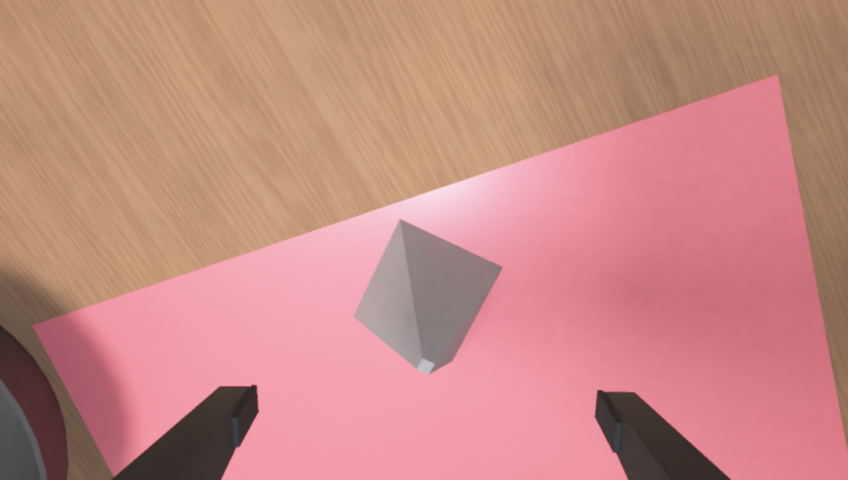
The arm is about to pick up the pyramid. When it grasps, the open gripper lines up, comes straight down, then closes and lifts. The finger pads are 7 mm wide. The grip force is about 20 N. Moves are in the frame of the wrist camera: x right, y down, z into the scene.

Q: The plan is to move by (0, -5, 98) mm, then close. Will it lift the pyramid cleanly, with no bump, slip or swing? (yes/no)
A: no

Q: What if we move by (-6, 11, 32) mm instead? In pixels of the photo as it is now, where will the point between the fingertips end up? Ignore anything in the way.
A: (406, 406)

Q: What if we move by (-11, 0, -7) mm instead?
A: (377, 409)

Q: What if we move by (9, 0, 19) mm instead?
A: (458, 380)
